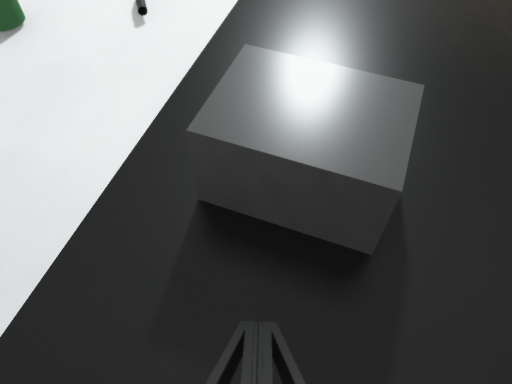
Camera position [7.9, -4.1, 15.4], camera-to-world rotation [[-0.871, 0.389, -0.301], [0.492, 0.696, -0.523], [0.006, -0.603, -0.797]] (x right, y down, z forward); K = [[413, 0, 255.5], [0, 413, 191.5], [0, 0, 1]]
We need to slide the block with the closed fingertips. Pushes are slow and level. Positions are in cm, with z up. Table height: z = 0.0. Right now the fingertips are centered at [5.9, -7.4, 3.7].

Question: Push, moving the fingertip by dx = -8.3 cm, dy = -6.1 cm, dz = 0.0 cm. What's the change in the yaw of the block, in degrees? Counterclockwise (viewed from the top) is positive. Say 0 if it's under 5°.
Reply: 42

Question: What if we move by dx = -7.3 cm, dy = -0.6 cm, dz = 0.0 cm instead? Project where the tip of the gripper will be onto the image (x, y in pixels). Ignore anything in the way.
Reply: [435, 210]

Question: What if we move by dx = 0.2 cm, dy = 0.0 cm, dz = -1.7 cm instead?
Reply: [250, 355]

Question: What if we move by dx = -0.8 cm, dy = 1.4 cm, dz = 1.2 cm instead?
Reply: [313, 349]
